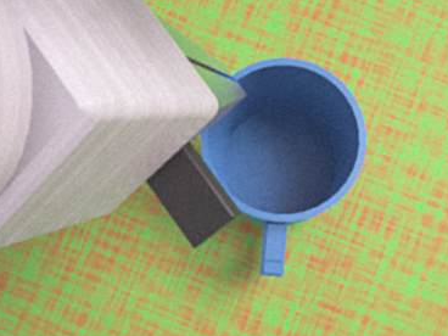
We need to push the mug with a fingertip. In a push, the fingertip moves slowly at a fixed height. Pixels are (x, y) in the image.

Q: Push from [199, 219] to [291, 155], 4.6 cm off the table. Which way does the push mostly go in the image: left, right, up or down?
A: right

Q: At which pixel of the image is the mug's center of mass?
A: [279, 165]

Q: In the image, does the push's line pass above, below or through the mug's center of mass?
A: Through it

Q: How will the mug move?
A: It slides along with almost no turn.
